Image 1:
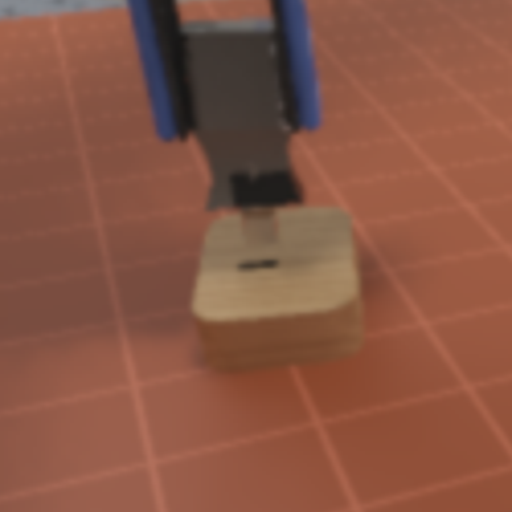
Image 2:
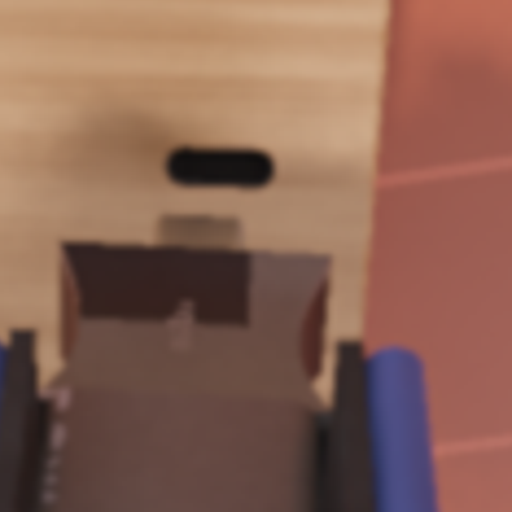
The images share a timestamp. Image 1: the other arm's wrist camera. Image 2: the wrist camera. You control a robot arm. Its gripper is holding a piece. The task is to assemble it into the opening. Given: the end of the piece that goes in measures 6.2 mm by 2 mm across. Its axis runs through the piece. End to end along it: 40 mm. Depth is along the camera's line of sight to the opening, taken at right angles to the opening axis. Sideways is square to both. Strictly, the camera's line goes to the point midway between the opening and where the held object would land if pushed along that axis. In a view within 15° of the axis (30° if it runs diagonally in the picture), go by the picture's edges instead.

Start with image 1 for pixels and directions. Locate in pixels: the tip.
[263, 243]

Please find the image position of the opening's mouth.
[258, 265]

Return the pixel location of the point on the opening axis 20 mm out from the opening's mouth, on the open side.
[237, 164]

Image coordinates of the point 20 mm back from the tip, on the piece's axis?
[247, 139]

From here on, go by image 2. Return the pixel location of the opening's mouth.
[220, 167]

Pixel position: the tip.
[199, 225]

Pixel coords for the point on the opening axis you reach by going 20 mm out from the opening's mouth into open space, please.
[218, 340]

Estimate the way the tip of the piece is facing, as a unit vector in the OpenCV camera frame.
[0.07, -0.56, 0.83]

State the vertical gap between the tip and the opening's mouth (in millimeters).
3.1

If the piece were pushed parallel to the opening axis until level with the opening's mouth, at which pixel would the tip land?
[200, 201]

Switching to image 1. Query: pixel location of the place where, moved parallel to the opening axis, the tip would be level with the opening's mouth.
[266, 258]

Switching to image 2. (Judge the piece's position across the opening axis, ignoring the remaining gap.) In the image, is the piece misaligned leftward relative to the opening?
Yes

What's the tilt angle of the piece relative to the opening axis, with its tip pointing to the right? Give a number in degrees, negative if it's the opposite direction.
2

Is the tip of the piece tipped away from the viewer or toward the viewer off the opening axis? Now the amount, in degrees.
5° toward

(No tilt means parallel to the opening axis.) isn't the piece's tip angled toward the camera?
yes

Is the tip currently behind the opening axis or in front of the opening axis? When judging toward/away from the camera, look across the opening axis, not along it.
Behind

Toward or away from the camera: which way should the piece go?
Toward the camera

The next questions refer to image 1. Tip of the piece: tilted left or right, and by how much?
Left by 2°

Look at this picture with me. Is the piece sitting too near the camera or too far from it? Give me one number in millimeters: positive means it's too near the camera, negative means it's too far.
-2.7 mm

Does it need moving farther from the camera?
No.
